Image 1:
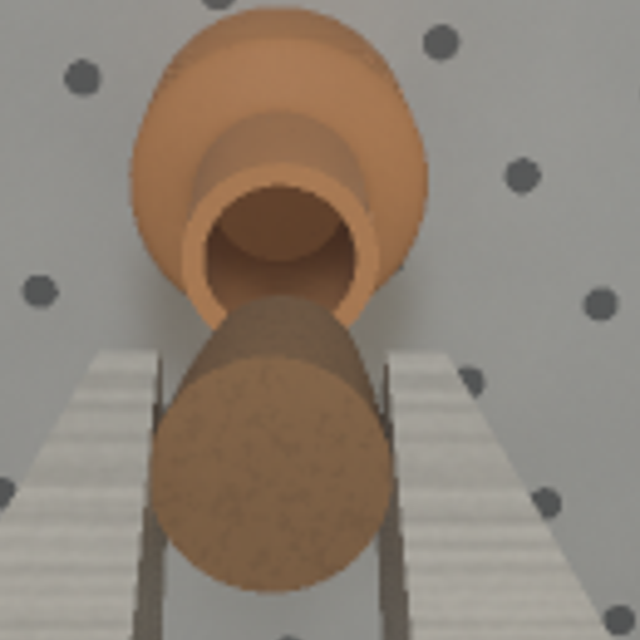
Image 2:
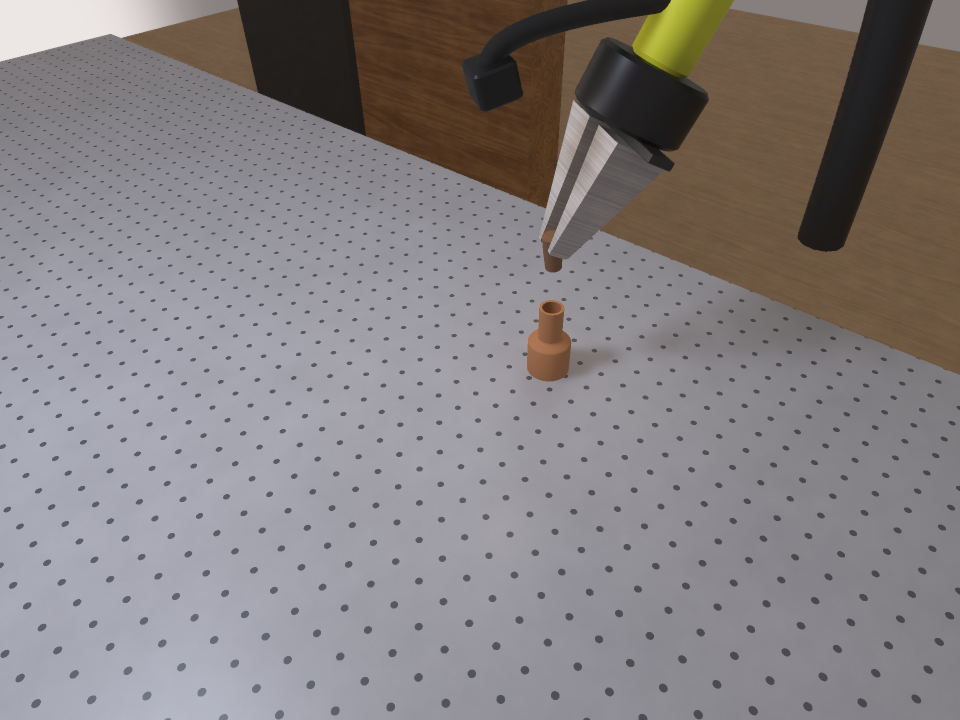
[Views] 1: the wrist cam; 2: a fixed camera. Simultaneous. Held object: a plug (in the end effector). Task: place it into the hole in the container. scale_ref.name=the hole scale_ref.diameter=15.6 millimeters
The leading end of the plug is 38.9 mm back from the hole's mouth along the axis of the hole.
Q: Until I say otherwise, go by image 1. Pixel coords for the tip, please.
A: [281, 374]
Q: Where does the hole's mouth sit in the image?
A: [279, 260]
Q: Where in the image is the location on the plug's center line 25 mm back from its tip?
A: [271, 460]
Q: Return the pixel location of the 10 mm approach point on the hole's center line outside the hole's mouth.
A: [280, 287]
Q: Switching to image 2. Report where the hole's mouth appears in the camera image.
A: [551, 307]
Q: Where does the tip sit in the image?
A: [553, 267]
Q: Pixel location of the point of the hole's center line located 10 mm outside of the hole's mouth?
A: [552, 297]
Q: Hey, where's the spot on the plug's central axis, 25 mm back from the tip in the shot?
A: [552, 240]
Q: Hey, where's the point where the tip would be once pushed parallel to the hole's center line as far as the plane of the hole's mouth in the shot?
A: [550, 307]
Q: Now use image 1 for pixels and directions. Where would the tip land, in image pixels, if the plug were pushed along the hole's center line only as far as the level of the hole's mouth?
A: [279, 251]
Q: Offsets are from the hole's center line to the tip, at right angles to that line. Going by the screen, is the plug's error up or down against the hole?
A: The error is up on the screen.
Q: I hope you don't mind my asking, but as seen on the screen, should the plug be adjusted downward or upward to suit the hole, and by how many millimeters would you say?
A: Downward, 1.0 mm
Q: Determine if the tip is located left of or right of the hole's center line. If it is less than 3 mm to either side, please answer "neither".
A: neither
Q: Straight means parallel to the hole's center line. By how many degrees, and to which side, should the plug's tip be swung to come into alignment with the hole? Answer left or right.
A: 2 degrees, left
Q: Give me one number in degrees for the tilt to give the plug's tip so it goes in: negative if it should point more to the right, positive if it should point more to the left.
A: +2°
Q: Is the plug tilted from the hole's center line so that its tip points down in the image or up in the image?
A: Down
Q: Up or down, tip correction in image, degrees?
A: Up 6°
